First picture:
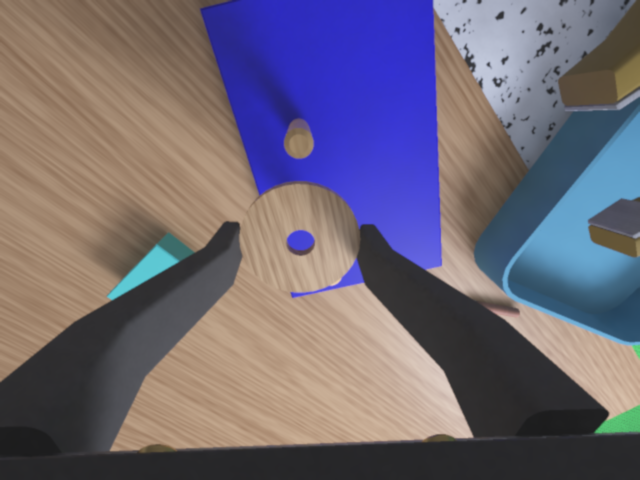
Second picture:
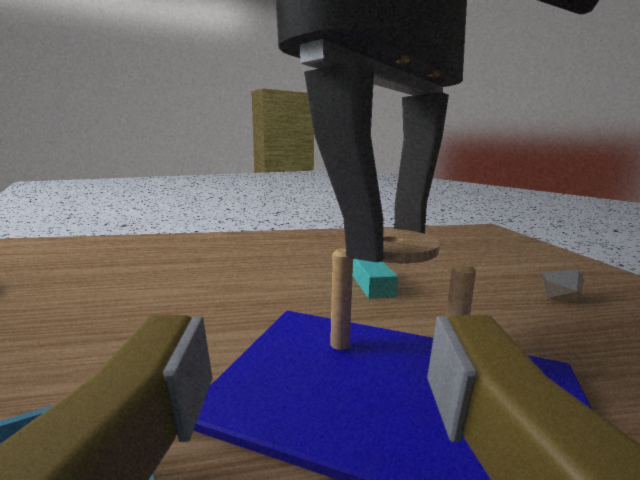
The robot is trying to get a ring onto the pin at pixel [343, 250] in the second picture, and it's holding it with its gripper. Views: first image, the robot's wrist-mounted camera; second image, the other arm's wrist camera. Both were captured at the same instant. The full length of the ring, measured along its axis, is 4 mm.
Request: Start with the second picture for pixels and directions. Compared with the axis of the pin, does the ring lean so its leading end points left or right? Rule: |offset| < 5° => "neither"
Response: neither
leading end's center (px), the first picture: (300,237)
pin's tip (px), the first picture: (330,278)
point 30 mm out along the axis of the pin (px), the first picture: (339,332)
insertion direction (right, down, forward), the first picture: [-0.06, -0.43, 0.90]
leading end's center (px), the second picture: (390,248)
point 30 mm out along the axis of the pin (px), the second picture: (345,184)
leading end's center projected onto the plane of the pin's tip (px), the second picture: (390,251)
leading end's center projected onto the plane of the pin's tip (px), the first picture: (300,236)
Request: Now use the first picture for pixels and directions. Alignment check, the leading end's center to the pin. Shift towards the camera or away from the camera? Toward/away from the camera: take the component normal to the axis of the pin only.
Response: away
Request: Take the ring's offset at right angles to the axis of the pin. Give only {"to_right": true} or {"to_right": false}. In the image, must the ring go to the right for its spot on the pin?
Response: {"to_right": true}
